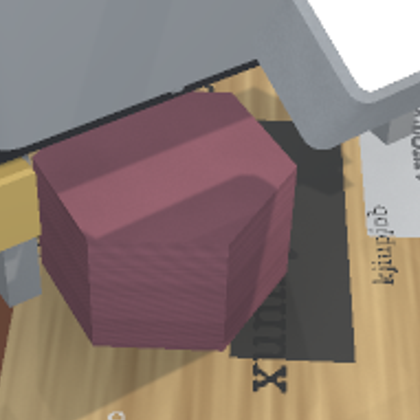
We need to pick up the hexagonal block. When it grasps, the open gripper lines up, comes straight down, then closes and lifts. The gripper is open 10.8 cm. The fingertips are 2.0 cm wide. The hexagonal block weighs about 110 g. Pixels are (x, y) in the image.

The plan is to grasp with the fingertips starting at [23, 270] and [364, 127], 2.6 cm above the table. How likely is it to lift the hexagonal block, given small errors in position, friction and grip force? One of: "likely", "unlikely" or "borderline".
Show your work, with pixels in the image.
Way in: clear.
The fingers overlap it by 1.3 cm from their tips.
Width at the pads: 5.9 cm
Once gripped, the pads press on it head-on.
Weight: about 110 g
Center of mass: [163, 216], 0.4 cm horizontally from the middle of where it's gripped
The pads can hold that.
Answer: likely
